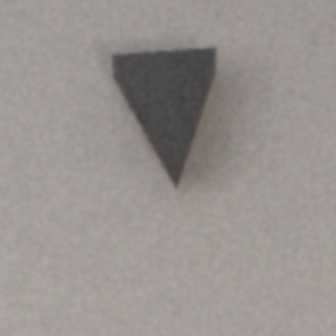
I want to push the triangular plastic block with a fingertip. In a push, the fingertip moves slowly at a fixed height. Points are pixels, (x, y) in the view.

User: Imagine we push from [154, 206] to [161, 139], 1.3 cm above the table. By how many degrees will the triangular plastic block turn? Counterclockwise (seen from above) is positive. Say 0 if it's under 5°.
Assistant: 17
